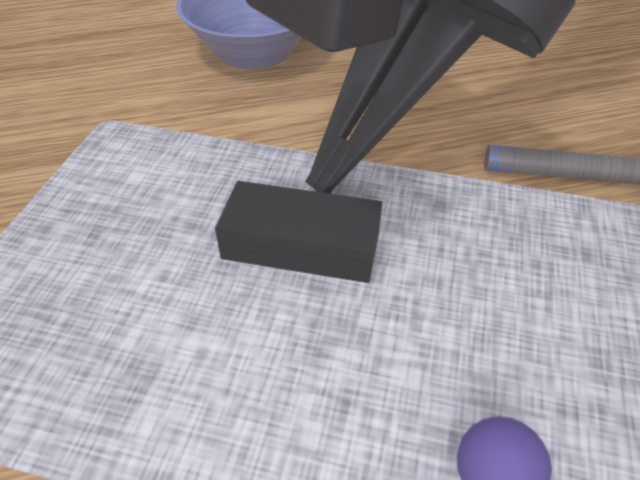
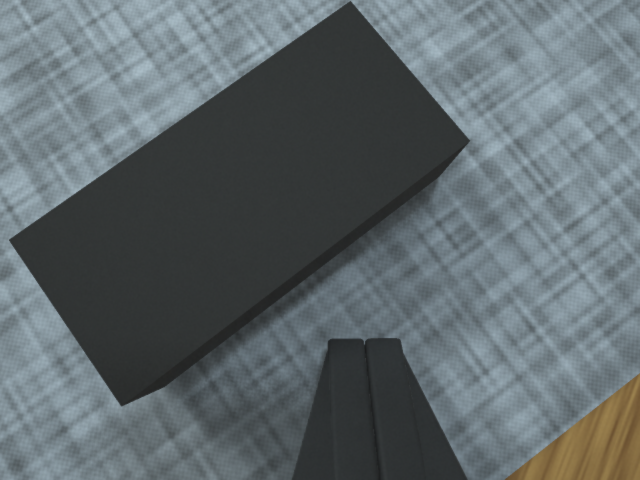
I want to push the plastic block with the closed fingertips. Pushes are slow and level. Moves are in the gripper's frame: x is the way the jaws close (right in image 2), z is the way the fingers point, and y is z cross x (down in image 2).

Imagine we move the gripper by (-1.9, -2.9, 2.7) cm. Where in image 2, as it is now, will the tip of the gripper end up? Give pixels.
(276, 174)

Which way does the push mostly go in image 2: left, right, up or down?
up

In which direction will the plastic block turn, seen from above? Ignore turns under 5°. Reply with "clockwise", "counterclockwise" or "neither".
counterclockwise

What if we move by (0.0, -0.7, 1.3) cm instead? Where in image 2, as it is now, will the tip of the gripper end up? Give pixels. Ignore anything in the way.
(360, 287)
